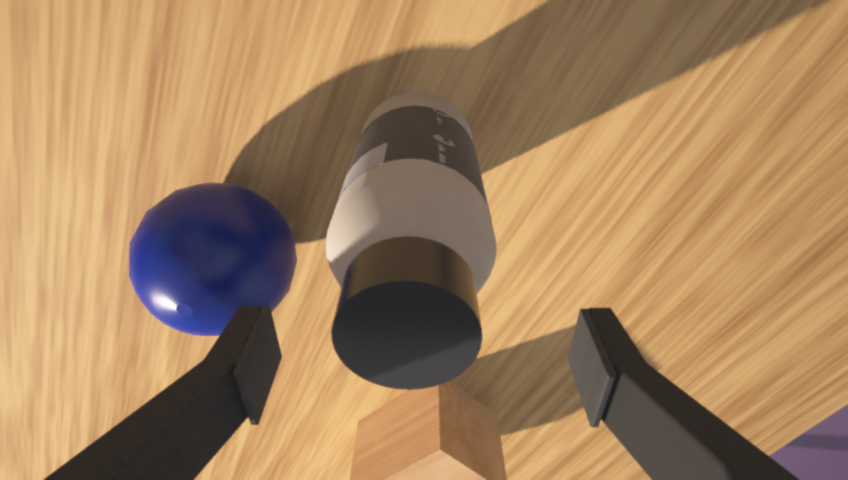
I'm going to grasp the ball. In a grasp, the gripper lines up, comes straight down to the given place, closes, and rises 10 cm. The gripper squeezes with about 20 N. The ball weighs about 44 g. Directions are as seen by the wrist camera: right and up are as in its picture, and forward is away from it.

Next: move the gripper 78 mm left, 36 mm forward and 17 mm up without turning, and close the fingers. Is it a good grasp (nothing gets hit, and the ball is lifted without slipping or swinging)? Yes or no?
Yes

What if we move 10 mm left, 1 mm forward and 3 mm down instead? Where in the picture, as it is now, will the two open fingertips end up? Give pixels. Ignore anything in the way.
(239, 343) and (533, 344)
